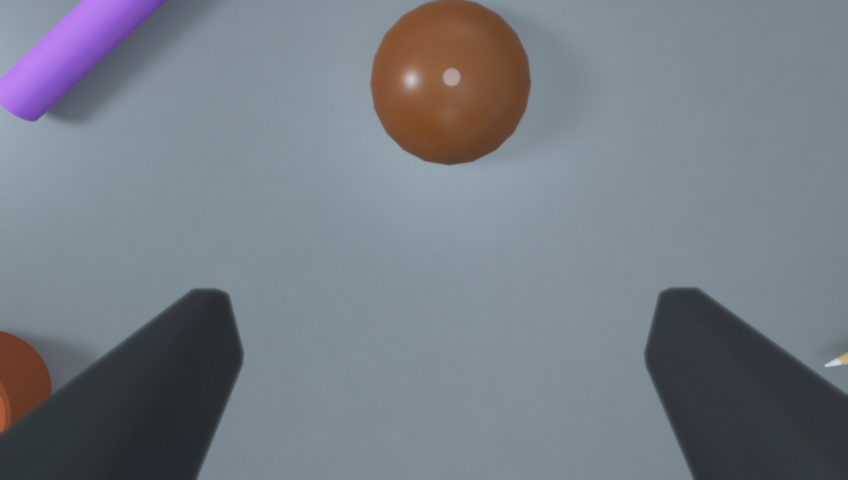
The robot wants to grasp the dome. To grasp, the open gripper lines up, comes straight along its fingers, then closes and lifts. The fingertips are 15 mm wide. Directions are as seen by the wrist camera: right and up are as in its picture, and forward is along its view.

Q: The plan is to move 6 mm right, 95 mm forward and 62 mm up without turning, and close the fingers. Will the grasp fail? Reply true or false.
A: true

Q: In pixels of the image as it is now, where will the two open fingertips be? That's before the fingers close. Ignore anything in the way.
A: (356, 88) and (548, 85)

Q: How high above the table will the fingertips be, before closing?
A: 21 mm

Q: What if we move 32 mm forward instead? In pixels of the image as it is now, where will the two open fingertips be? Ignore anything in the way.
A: (289, 300) and (586, 300)

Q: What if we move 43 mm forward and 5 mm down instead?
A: (299, 316) and (571, 316)

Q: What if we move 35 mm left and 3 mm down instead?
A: (4, 344) and (412, 344)
